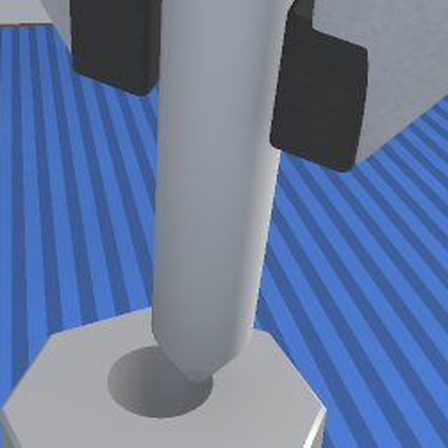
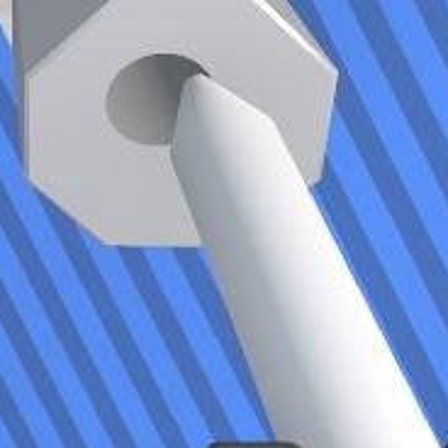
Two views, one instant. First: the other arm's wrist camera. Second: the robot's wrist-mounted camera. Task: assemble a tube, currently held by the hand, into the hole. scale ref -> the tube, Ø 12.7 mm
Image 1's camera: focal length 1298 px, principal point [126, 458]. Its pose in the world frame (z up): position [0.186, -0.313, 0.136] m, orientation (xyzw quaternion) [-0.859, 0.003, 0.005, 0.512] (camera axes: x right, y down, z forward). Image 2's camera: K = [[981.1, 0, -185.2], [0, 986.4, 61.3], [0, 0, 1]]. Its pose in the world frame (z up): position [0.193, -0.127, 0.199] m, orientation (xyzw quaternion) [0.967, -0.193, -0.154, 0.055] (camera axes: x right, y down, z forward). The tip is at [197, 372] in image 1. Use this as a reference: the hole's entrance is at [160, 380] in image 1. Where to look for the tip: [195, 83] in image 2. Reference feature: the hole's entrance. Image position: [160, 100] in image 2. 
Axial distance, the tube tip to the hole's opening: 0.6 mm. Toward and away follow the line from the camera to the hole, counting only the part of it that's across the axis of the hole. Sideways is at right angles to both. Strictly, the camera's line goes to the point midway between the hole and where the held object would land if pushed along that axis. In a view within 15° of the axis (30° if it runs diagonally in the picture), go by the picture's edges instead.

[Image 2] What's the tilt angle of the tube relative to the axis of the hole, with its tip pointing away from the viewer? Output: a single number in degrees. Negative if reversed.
-15
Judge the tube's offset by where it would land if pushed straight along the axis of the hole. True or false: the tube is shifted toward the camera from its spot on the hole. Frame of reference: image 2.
True
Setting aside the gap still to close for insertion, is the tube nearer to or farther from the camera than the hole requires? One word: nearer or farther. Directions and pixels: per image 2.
nearer
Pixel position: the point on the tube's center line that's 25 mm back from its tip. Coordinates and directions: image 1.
[208, 258]
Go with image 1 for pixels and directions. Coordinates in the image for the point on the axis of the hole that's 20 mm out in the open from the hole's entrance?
[161, 261]
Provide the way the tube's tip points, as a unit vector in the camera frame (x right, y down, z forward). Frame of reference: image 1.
[0.00, 0.47, 0.88]
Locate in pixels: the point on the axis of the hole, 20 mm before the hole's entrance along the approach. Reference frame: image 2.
[189, 184]
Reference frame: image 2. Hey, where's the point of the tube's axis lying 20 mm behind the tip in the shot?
[246, 198]
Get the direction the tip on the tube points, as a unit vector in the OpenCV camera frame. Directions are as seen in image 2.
[0.00, -0.64, 0.77]
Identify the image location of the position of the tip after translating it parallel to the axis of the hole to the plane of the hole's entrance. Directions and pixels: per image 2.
[195, 81]
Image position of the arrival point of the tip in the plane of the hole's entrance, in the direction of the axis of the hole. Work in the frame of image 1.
[197, 375]
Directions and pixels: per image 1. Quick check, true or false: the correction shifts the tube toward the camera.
True
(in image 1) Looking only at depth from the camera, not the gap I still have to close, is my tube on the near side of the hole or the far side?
It's on the far side.
